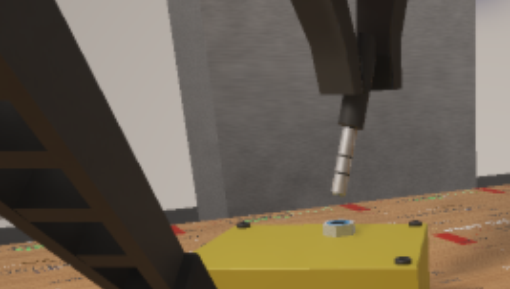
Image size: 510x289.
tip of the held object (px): [338, 195]
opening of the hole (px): [338, 222]
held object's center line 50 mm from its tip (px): [359, 80]
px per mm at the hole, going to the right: 2.3
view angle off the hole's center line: 79°
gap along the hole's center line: 11 mm
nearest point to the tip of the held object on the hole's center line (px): [336, 198]
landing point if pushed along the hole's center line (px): [339, 219]
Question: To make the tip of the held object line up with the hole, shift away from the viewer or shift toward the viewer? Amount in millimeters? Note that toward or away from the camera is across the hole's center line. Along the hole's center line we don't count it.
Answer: Can't tell exactly from this view: somewhere between 13 mm toward and 5 mm away. A closer look or another angle would help.
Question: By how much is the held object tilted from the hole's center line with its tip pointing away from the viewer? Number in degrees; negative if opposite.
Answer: -11
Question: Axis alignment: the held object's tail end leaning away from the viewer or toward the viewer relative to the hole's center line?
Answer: away
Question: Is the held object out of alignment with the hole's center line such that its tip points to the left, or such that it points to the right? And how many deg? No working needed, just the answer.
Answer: left, 14°
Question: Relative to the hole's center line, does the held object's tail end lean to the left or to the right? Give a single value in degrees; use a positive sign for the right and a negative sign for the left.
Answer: +14
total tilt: 18°
